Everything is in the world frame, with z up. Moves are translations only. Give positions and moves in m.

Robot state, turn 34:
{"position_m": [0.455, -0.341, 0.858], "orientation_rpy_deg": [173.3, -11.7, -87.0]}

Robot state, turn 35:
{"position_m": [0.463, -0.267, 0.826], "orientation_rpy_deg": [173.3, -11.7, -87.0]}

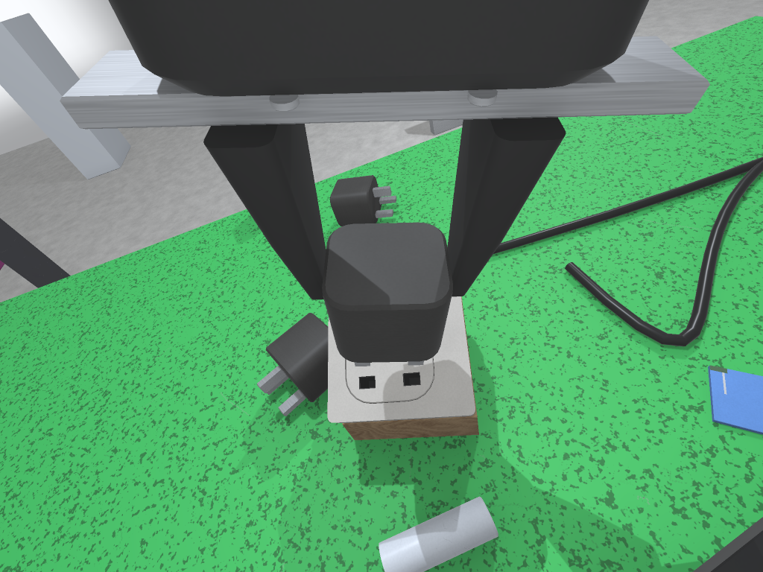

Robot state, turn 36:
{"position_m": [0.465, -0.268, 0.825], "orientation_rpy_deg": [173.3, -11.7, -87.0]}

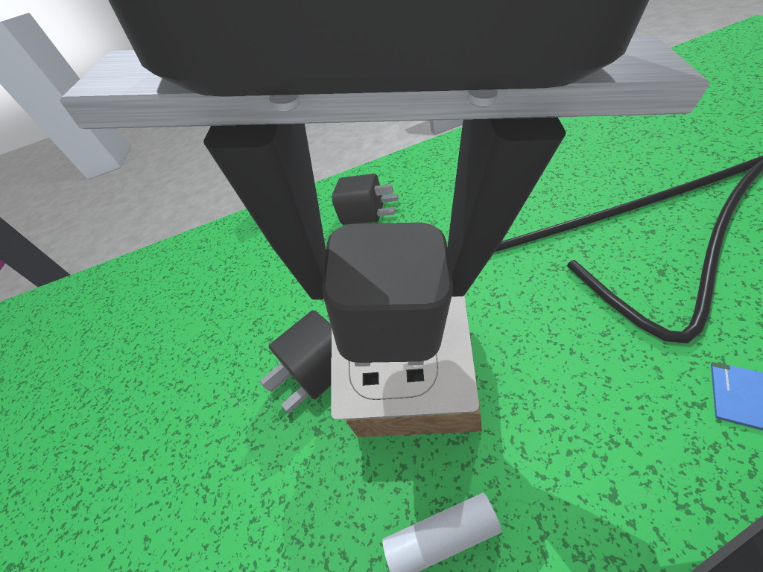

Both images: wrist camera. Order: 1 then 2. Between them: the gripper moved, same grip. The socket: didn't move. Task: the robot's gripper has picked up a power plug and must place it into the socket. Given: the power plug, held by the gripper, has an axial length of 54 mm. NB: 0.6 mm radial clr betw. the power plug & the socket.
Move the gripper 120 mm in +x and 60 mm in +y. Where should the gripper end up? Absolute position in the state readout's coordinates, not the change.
[0.585, -0.208, 0.825]
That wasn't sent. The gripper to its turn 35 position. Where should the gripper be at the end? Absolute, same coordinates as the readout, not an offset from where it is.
[0.463, -0.267, 0.826]
